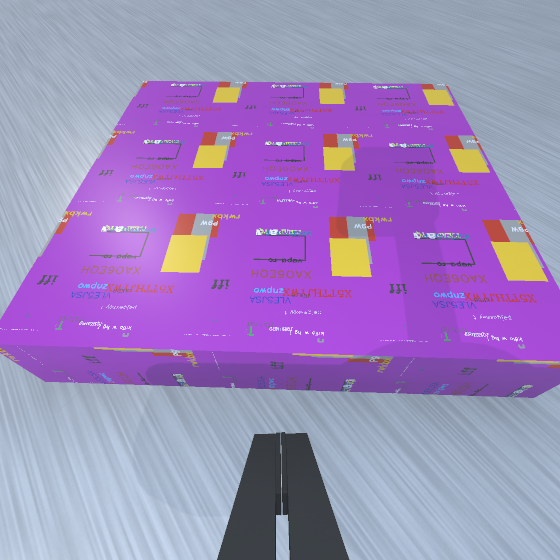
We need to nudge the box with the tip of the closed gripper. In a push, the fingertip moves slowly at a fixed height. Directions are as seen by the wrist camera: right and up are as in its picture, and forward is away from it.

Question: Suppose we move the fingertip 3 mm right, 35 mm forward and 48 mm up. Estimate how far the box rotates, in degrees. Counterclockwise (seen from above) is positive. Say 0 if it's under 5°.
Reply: 0

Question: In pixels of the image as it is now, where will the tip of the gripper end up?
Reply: (289, 286)

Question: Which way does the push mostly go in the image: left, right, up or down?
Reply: up

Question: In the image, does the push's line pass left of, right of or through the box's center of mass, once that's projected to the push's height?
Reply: Through it

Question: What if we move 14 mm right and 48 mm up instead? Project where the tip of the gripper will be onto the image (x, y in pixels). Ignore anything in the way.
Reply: (326, 288)

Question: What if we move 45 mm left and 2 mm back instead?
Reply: (131, 445)

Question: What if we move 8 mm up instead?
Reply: (280, 415)

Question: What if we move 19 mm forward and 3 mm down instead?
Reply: (280, 423)
